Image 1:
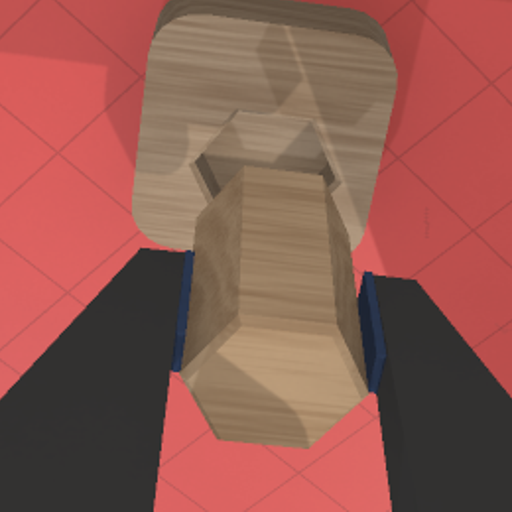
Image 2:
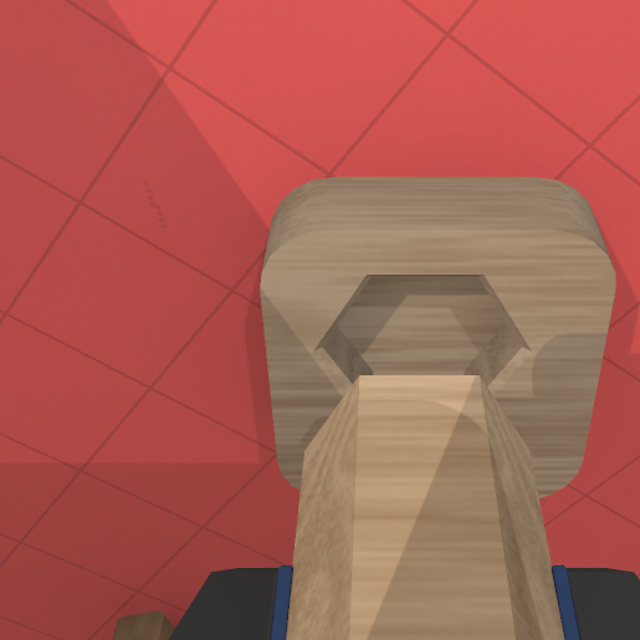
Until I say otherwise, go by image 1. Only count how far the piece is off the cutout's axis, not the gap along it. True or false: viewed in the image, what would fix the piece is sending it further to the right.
False
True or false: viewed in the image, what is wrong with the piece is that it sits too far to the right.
True
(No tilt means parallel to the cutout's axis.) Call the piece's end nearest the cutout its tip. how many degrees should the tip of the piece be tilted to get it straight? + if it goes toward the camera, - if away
-2°
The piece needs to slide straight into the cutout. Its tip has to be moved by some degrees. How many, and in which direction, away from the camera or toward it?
2 degrees, away from the camera.
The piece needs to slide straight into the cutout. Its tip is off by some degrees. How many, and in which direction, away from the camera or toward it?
2 degrees, toward the camera.
